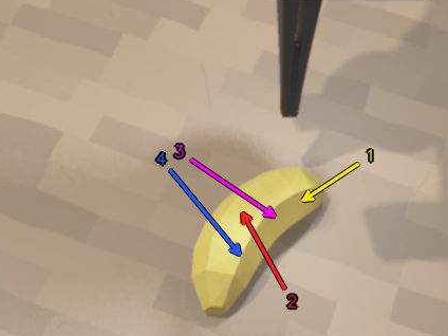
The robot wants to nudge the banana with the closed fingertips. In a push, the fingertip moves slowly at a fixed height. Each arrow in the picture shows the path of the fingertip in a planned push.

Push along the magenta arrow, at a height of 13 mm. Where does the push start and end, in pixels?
From (191, 160) to (273, 215)

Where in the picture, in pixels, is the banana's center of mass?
(252, 226)

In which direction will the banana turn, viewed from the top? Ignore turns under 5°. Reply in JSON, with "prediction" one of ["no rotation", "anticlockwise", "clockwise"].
{"prediction": "clockwise"}
